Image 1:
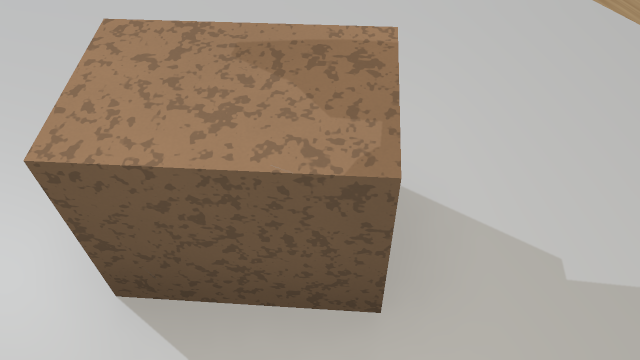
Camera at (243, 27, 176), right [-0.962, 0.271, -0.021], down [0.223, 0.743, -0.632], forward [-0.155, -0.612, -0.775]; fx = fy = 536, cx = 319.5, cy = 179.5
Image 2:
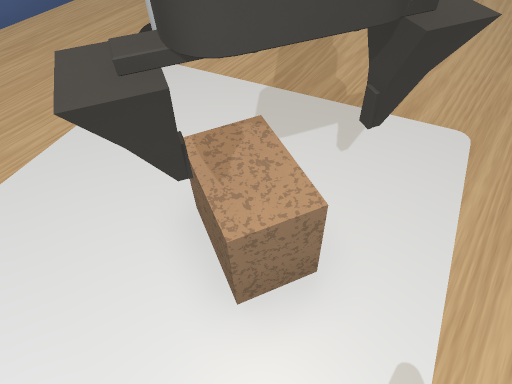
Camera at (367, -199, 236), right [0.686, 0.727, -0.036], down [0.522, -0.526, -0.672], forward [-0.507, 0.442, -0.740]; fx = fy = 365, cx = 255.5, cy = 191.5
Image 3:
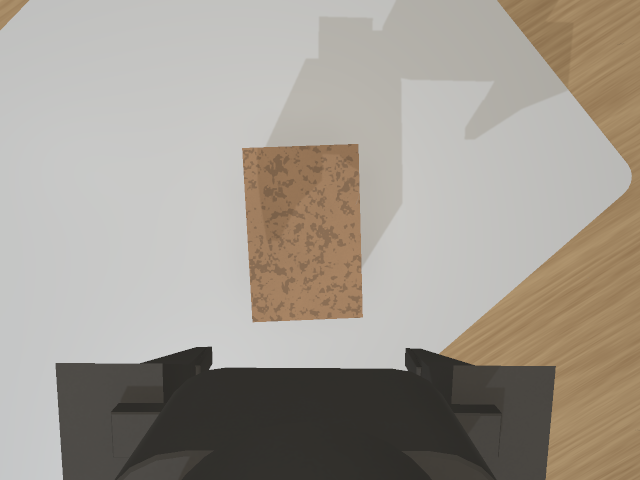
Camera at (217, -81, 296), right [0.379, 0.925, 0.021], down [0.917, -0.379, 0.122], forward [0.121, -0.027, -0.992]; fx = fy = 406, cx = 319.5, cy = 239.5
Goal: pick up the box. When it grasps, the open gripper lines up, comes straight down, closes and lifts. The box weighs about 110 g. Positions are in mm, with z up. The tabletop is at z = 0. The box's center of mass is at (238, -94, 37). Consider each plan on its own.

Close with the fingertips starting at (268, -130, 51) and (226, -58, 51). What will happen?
A finger hits the box on the way in.

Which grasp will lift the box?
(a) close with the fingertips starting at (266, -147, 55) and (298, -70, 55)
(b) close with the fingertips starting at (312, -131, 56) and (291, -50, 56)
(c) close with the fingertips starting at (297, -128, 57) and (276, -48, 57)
(a)

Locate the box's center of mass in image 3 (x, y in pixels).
(305, 228)

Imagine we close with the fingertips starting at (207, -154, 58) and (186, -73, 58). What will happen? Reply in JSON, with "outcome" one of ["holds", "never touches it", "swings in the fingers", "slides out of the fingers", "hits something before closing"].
{"outcome": "slides out of the fingers"}

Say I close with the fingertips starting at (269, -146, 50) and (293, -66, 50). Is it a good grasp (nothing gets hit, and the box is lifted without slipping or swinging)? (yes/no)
yes

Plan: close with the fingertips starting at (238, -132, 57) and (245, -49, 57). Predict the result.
It's held firmly, and lifts cleanly.

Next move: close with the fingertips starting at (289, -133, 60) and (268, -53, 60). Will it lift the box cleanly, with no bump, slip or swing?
No.

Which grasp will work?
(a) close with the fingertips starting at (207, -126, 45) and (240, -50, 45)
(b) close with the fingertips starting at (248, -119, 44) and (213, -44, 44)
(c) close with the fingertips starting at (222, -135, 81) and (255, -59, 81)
(a)
